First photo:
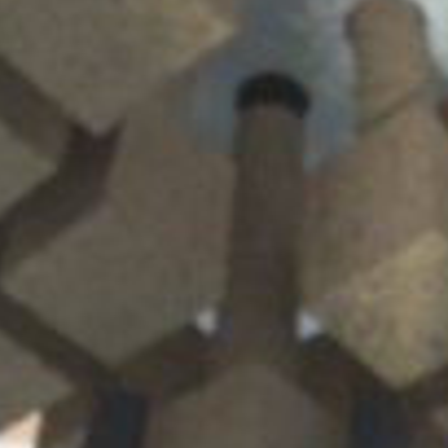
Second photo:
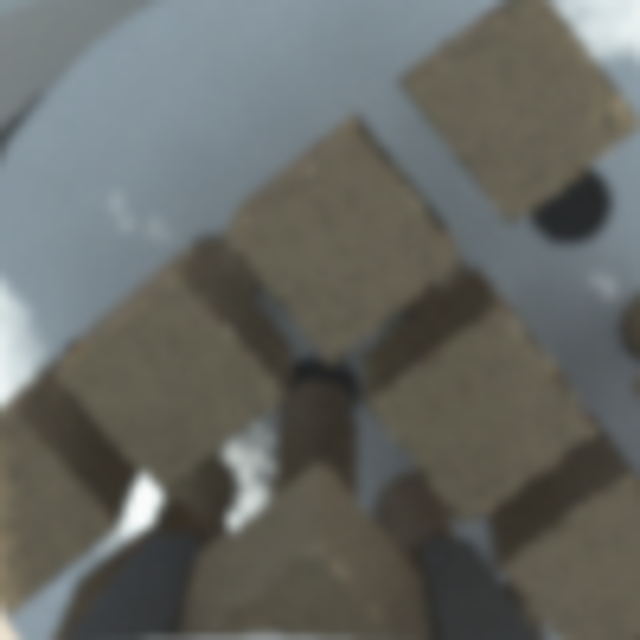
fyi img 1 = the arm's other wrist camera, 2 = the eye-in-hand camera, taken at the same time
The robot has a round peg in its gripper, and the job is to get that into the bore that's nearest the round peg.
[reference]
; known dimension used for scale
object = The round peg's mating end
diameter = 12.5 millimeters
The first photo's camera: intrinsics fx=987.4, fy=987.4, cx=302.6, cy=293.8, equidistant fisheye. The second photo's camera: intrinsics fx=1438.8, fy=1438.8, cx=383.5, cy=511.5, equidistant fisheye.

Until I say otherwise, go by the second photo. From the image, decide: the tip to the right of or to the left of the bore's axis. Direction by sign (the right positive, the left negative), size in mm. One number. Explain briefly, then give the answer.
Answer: Tip at (317, 416), bore at (318, 395)
Gap along the axis ≈ 9.5 mm
Pushed straight in, it lands at (318, 400)
Its miss has a component of 0.4 px to the right
Scale that way ≈ 5.95 px/mm
Offset = 0.4 / 5.95 = 0.1 mm
So: 0.1
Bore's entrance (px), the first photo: (272, 104)
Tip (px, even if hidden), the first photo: (269, 130)
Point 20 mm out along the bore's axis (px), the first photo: (267, 170)
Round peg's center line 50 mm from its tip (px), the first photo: (255, 342)
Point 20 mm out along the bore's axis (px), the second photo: (316, 430)
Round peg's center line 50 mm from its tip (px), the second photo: (312, 526)
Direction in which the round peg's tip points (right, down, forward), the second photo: [-0.03, -0.35, 0.94]
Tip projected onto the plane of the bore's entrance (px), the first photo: (271, 100)
